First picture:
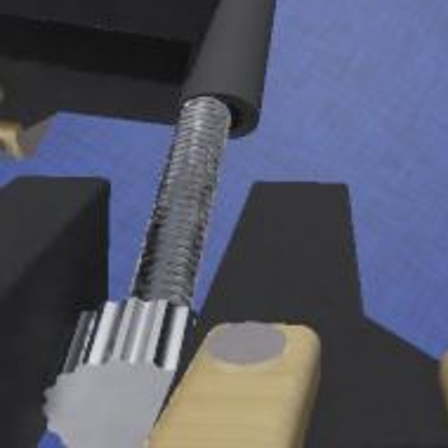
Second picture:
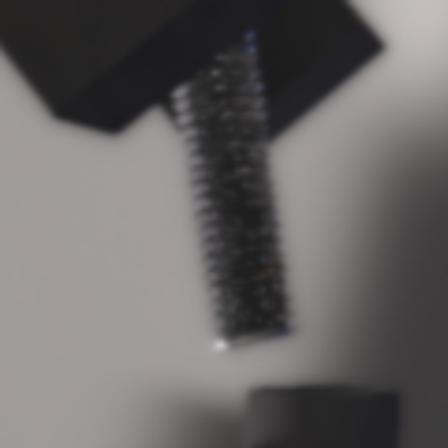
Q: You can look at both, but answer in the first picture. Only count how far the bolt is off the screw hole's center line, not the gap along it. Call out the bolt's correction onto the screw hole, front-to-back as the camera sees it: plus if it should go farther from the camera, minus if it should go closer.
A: +4.2 mm

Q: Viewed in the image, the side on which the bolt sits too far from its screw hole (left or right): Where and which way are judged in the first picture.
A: Left

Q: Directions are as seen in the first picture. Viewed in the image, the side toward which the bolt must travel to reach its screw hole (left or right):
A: Right

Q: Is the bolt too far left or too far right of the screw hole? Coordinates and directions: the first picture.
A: left

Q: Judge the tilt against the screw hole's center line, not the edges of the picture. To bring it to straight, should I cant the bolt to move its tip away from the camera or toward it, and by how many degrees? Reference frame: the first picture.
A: Tip toward the camera, 13°

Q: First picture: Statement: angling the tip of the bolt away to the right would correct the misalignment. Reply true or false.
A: false
